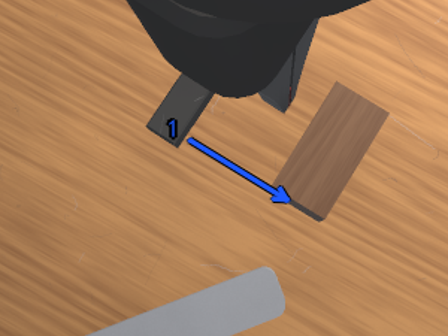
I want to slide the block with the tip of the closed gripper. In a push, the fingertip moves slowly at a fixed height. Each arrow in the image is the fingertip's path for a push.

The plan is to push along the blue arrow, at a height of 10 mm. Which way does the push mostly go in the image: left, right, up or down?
right

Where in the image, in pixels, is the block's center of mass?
[326, 156]

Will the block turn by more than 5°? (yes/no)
yes
